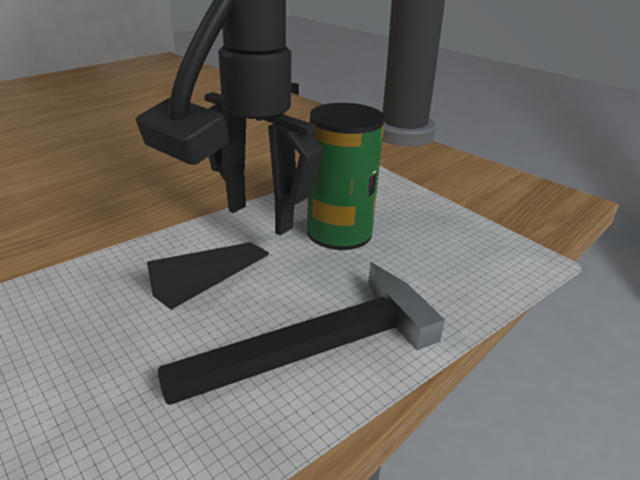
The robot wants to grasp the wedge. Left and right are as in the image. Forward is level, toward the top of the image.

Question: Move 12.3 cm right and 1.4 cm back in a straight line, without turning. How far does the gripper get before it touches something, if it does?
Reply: About 6.1 cm
